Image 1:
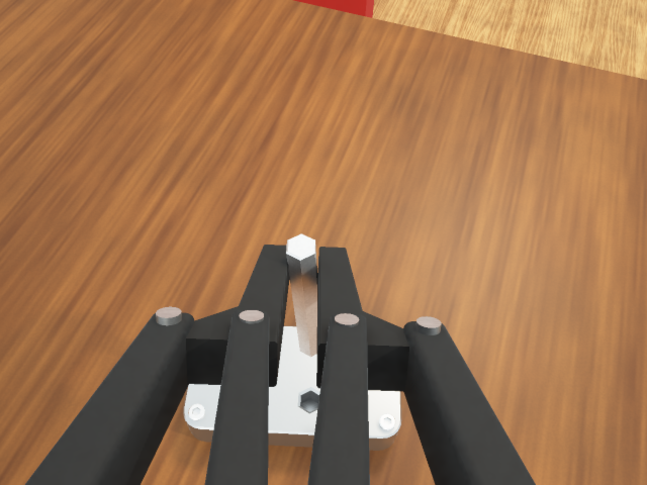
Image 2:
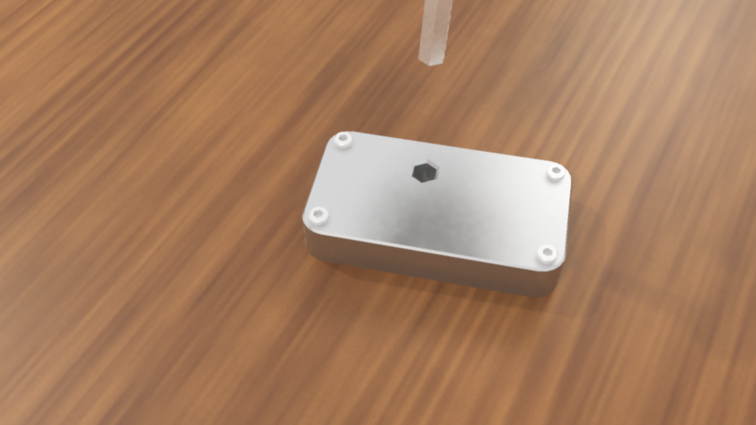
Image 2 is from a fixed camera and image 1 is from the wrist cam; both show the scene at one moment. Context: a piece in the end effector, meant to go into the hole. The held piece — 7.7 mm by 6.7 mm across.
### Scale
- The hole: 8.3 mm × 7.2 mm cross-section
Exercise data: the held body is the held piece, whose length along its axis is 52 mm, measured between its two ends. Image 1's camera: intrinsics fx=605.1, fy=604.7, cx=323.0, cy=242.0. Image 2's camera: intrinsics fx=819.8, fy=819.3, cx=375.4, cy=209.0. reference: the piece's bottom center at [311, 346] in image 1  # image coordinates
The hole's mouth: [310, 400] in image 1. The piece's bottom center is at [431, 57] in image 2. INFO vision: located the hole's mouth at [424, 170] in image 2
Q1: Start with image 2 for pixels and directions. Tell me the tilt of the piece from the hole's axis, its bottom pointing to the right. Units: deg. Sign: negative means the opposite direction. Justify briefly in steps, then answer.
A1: Bottom at [431, 57]
10 mm back along its center line: [435, 29]
If it were straight, that would be at [433, 28]
The difference has a component of 2.1 px to the right
At about 3.83 px/mm, that's 2.1 / 3.83 = 0.5 mm
Its top leans asin(0.5 / 10) = 3° that way, so its bottom points to the left
Answer: -3
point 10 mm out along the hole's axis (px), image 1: [310, 389]
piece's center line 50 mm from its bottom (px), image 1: [301, 250]
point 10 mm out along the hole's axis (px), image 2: [425, 149]
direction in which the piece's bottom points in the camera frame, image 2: [-0.04, 0.60, 0.80]
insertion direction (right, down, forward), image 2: [0.01, 0.62, 0.79]
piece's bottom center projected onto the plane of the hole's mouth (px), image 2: [424, 169]
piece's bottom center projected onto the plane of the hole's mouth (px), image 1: [310, 402]
